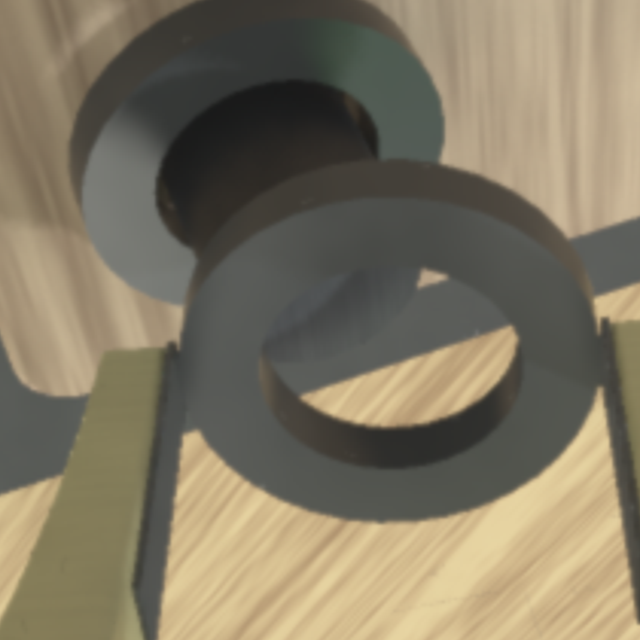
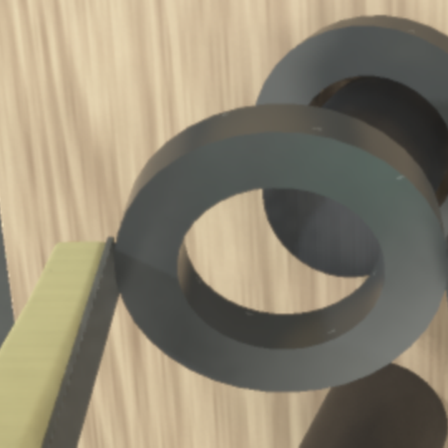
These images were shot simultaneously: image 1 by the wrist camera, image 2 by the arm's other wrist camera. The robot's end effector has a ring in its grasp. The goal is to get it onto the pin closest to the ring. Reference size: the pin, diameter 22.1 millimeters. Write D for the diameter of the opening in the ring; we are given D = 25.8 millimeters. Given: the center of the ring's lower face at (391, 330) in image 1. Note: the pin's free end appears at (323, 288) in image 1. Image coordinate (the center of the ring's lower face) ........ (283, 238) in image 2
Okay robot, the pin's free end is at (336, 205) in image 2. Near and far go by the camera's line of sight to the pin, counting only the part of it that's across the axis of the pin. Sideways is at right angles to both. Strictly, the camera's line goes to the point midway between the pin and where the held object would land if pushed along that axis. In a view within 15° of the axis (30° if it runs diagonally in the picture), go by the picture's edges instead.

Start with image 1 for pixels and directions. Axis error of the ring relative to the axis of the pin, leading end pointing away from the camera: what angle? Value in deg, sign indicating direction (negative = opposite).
15

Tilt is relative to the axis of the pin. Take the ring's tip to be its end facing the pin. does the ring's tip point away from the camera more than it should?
yes

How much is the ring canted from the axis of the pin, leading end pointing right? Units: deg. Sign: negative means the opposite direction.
16

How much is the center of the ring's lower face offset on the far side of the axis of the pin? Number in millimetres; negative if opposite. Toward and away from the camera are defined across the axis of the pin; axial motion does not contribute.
-0.1
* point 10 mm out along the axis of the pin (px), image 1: (355, 356)
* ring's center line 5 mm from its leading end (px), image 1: (391, 362)
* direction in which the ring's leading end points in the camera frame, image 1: [-0.05, -0.64, 0.77]
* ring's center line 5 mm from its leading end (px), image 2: (282, 264)
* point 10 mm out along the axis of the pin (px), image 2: (311, 239)
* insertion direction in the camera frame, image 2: [0.32, -0.28, 0.90]
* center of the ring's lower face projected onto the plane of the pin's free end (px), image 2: (307, 208)
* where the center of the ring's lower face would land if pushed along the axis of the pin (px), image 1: (360, 269)

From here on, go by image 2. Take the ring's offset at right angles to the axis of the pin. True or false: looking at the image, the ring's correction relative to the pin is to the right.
True
